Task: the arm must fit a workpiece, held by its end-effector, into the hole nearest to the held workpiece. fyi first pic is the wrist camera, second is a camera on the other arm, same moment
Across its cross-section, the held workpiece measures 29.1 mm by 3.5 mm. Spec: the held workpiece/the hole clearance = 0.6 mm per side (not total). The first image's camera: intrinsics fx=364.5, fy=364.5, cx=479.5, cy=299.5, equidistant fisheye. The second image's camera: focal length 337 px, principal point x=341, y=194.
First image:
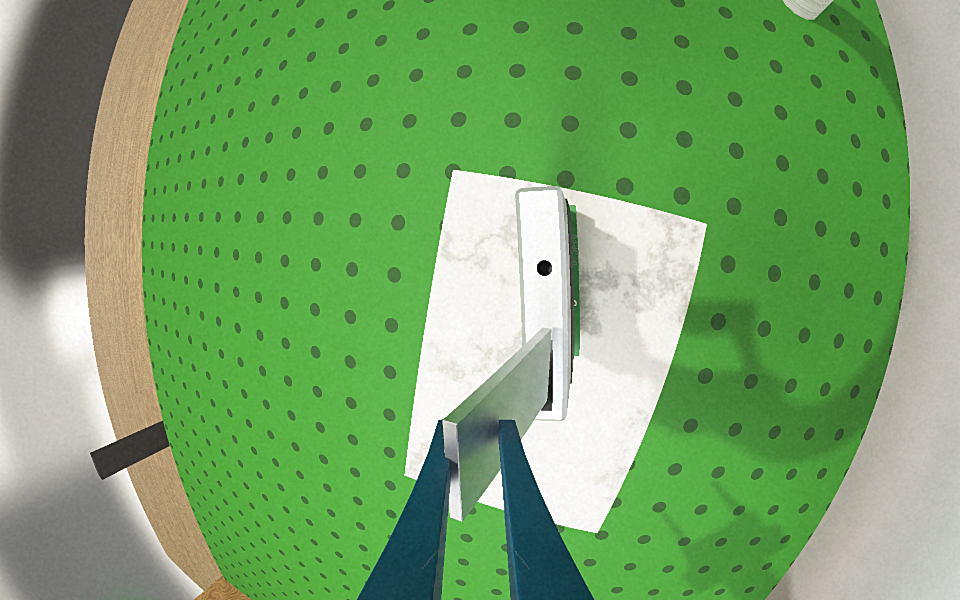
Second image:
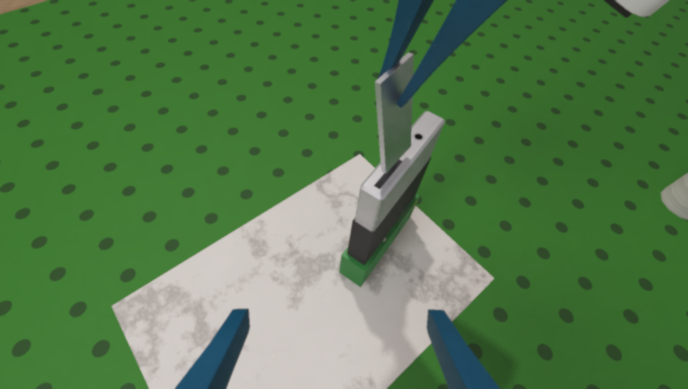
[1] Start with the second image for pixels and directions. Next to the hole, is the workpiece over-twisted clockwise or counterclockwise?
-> clockwise
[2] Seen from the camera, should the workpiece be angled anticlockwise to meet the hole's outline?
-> Yes
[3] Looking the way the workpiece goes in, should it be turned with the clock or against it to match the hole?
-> Against it
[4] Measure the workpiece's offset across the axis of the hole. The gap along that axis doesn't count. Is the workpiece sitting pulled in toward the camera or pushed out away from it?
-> Pushed out away from the camera, 7.0 mm.
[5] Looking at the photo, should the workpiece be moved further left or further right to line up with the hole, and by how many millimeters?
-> Further left, 2.5 mm
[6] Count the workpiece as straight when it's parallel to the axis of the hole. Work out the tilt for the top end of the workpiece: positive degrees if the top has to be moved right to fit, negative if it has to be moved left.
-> +11.7°
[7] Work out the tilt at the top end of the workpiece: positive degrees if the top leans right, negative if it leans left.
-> -11.7°
